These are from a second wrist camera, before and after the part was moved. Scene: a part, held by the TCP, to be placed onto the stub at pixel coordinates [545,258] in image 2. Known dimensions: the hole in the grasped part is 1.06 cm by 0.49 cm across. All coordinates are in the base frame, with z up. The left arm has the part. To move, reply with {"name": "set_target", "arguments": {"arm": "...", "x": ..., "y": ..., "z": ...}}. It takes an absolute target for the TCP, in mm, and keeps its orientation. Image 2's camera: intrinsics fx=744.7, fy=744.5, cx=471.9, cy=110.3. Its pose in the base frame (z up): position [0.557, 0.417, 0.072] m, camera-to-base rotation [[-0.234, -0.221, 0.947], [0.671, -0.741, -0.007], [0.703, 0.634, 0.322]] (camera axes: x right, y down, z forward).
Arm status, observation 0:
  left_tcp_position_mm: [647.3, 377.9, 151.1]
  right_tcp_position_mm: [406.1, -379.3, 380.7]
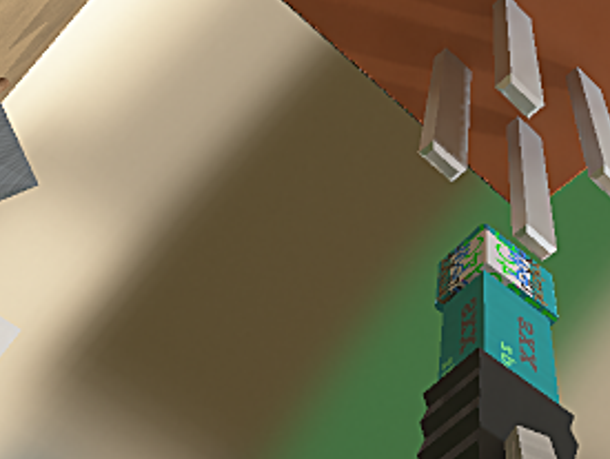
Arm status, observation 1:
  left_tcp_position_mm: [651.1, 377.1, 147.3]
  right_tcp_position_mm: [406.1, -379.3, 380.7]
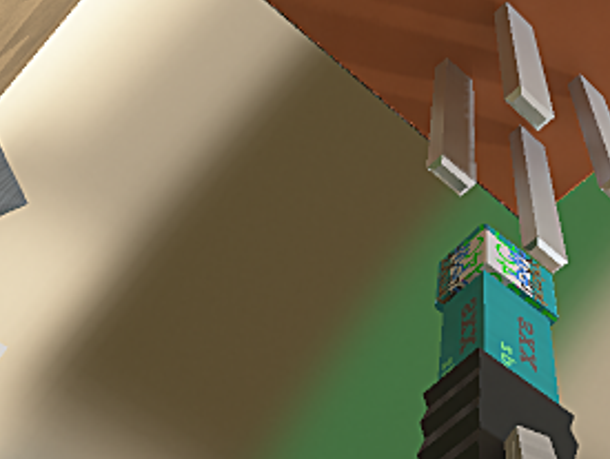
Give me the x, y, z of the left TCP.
[651.1, 377.1, 147.3]
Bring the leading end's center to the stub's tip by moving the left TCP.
{"name": "set_target", "arguments": {"arm": "left", "x": 657.0, "y": 385.5, "z": 158.0}}
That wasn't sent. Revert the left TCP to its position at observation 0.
{"name": "set_target", "arguments": {"arm": "left", "x": 647.3, "y": 377.9, "z": 151.1}}
